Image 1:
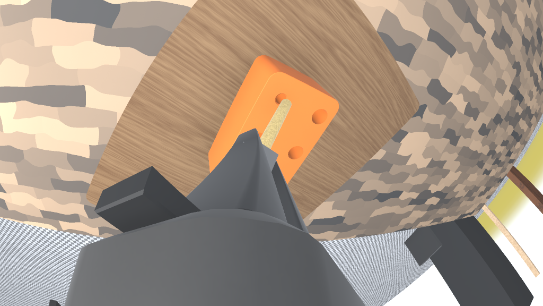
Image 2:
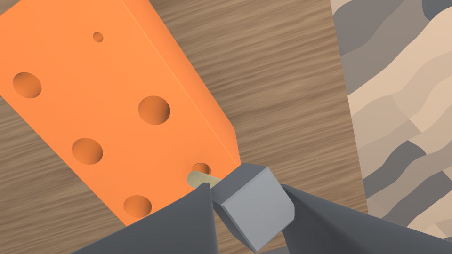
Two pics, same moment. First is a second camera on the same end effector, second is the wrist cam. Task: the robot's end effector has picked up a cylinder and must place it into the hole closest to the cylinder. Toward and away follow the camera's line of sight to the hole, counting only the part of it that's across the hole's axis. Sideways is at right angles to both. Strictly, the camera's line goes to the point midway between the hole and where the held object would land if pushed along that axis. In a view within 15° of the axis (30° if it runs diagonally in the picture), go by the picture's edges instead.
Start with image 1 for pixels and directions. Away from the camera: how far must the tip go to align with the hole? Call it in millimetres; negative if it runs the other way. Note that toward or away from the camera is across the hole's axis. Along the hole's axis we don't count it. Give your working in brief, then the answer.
Image 1: tip at (286, 103), hole at (281, 99)
Image 2: tip at (195, 179), hole at (200, 171)
Let g be the gap along the axis, d the offset away from image 1's camera, and s the offset to the right in image 1
s ≈ 1.0 mm
In image 1 it looks 4.5 mm out along the axis: 0.5 g + 0.87 d = 4.5
In image 2 it looks -2.6 mm across the axis (right is positive): -0.99 d + 0.11 s = -2.6
Solving: g = 4.2 mm, d = 2.7 mm
Final answer: -2.7
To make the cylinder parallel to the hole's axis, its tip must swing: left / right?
left
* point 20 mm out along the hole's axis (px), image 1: (290, 112)
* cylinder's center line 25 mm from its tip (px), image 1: (277, 121)
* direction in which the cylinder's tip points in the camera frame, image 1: [0.27, -0.59, 0.76]
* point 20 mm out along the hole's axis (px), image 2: (200, 197)
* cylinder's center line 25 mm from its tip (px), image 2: (208, 185)
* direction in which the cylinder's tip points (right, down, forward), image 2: [-0.28, 0.05, 0.96]
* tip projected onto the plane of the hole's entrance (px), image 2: (195, 173)
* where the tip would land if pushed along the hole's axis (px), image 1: (284, 101)
